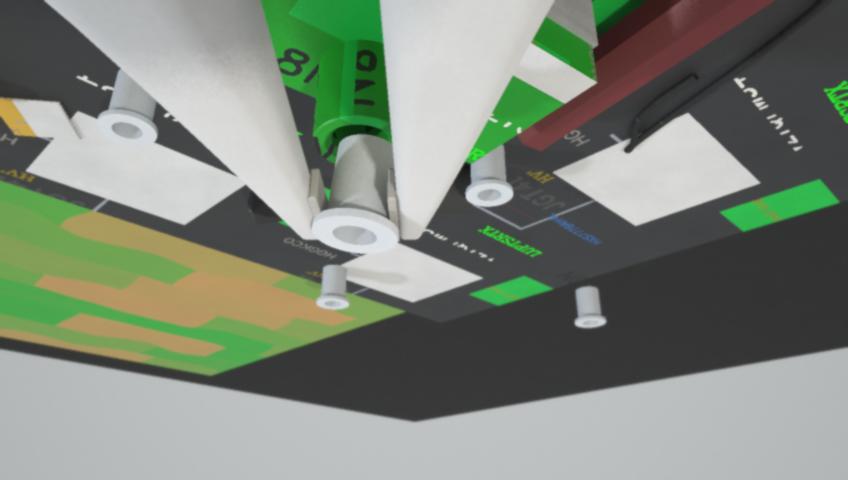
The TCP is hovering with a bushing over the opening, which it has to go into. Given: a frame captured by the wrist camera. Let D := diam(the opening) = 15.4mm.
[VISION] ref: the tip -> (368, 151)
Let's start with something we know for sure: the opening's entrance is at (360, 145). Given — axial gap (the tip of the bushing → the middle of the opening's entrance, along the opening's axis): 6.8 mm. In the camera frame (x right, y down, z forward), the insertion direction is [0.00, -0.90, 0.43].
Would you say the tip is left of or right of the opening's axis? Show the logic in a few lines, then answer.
Tip at (368, 151), opening at (360, 145)
Gap along the axis ≈ 6.8 mm
Pushed straight in, it lands at (369, 129)
Its miss has a component of 8.5 px right
Scale that way ≈ 3.84 px/mm
Offset = 8.5 / 3.84 = 2.2 mm
So: Right
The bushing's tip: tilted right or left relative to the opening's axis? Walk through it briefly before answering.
Tip at (368, 151)
20 mm back along its center line: (357, 222)
If it were straight, that would be at (365, 222)
The difference has a component of 8.5 px left
At about 4.2 px/mm, that's 8.5 / 4.2 = 2.0 mm
Its back end leans asin(2.0 / 20) = 6° that way, so its tip points right
So: Right
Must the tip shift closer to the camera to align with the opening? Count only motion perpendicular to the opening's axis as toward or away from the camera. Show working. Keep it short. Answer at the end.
Tip at (368, 151), opening at (360, 145)
Gap along the axis ≈ 6.8 mm
Pushed straight in, it lands at (369, 129)
Its miss has a component of 16.3 px closer to the camera
Scale that way ≈ 2.17 px/mm
Offset = 16.3 / 2.17 = 7.5 mm
So: No
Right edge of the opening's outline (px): (389, 146)
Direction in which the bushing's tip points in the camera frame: [0.10, -0.90, 0.42]
